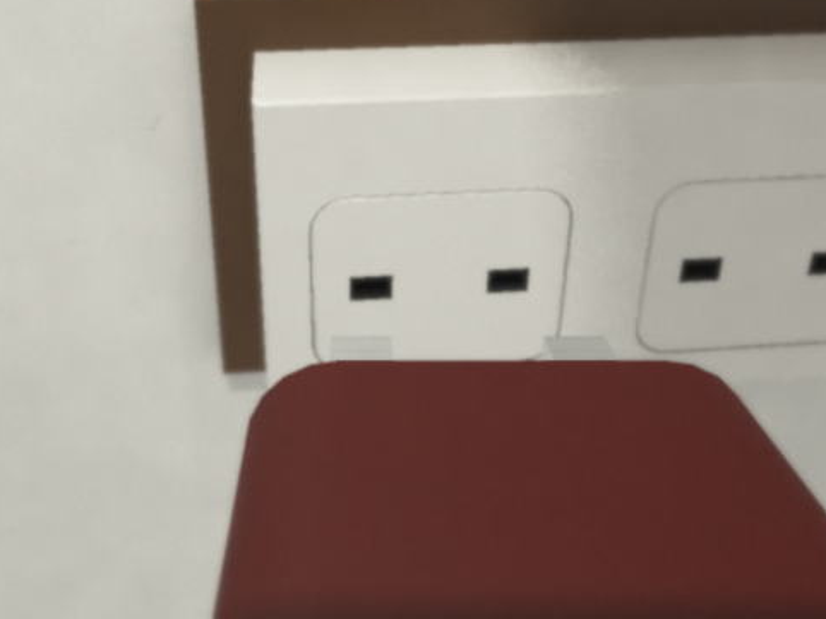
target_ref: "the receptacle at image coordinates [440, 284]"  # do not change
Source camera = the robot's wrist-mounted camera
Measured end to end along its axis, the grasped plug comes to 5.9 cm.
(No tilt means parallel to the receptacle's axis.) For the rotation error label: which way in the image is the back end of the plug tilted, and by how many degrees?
Left, 2.2°
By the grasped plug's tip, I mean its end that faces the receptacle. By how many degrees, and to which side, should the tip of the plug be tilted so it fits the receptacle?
2.2° to the left
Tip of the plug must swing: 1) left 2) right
1
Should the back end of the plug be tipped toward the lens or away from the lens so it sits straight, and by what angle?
Away from the lens, 9.0°
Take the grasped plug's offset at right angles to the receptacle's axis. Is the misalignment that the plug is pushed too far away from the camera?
No
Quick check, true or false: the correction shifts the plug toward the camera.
False
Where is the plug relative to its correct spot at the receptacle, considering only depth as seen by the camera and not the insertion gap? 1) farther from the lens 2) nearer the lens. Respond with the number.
2
